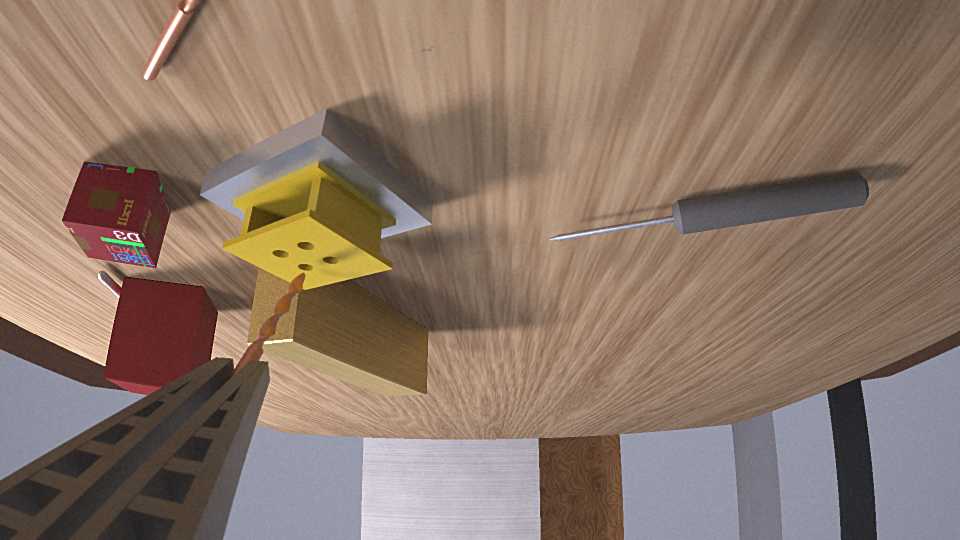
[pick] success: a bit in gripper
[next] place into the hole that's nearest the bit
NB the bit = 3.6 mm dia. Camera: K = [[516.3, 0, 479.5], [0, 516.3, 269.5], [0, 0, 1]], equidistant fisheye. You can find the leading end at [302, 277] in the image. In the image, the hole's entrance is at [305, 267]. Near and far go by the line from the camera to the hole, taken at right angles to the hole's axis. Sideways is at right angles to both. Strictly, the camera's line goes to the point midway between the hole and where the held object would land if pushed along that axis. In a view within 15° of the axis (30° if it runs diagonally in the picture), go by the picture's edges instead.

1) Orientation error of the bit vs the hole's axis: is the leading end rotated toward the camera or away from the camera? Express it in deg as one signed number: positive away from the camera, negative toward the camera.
30
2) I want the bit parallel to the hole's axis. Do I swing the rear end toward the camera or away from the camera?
away
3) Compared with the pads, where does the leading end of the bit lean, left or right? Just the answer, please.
right
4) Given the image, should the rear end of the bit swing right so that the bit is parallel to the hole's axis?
yes
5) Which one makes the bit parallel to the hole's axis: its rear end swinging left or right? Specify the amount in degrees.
right, 17 degrees
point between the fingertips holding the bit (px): [242, 368]
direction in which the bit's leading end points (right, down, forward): [0.09, -0.53, 0.84]
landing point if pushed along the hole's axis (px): [303, 265]
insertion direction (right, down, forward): [0.00, -0.91, 0.41]
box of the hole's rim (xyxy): [297, 263, 314, 270]
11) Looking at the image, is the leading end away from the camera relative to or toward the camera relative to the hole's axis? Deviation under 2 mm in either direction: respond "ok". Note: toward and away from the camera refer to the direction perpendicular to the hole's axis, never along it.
ok
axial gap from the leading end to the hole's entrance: 3.5 mm
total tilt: 34 degrees
